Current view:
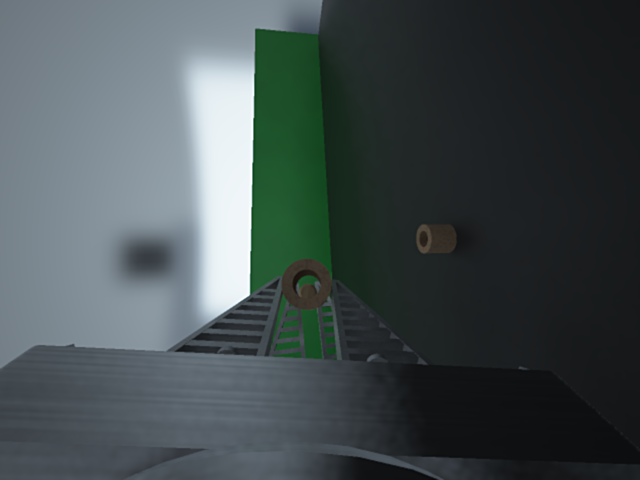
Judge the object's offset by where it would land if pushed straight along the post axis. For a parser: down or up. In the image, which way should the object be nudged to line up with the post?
down

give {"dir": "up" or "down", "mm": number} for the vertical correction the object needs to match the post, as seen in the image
{"dir": "down", "mm": 1.5}

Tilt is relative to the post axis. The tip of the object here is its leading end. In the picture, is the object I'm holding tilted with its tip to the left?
No
